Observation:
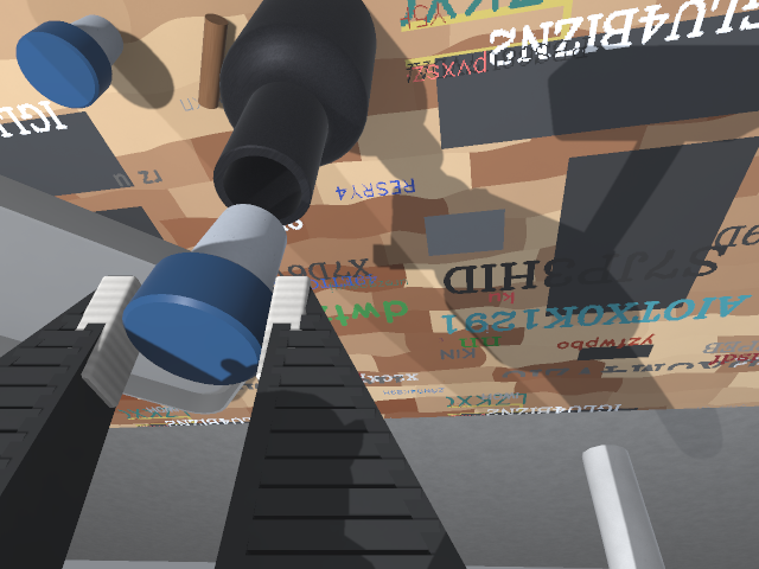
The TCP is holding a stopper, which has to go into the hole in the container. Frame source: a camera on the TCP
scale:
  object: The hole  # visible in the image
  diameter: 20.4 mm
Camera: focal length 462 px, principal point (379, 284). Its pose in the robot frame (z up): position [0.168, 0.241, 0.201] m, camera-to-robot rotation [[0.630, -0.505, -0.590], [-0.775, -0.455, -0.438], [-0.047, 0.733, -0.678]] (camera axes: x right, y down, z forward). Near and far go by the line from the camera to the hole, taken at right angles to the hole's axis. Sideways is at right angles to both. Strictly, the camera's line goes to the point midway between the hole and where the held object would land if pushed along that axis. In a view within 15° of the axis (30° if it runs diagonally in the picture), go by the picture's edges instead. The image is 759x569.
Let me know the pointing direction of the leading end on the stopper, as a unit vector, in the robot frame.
[0.03, -0.10, -0.99]
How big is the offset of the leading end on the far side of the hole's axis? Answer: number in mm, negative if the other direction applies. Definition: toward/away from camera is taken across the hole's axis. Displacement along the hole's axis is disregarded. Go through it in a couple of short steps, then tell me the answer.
Leading end at (253, 232), hole at (262, 190)
Gap along the axis ≈ 13.2 mm
Pushed straight in, it lands at (264, 200)
Its miss has a component of 8.6 px further from the camera
Scale that way ≈ 2.93 px/mm
Offset = 8.6 / 2.93 = 2.9 mm
Final answer: 2.9
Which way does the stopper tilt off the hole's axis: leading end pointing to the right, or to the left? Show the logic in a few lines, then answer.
Leading end at (253, 232)
30 mm back along its center line: (204, 324)
If it were straight, that would be at (219, 329)
The difference has a component of 15.7 px to the left
At about 5.17 px/mm, that's 15.7 / 5.17 = 3.0 mm
Its back end leans asin(3.0 / 30) = 6° that way, so its leading end points to the right
Final answer: right
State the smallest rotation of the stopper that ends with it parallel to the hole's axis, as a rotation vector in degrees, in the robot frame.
[6, 2, 0]
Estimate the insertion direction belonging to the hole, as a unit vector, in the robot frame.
[0.00, 0.00, -1.00]
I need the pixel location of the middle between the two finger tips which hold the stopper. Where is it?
(214, 293)
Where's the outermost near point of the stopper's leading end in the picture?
(262, 208)
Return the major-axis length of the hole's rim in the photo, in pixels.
81
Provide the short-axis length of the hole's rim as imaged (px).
60
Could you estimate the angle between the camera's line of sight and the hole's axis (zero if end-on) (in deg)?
39
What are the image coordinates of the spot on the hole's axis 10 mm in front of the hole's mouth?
(253, 214)
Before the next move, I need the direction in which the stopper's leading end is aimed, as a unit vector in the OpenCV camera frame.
[0.14, -0.70, 0.70]
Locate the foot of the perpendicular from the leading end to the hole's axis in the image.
(250, 222)
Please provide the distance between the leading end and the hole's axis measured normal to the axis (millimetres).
3.3
